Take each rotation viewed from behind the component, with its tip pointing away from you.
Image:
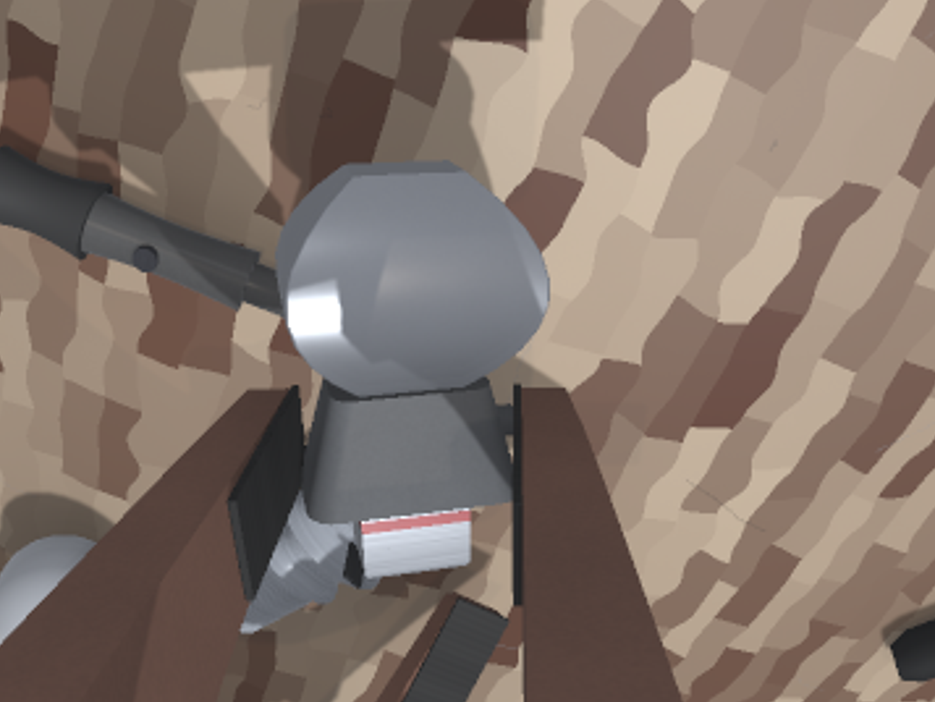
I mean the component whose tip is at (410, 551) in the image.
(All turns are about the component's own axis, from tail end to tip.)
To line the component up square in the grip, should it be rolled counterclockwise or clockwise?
Clockwise
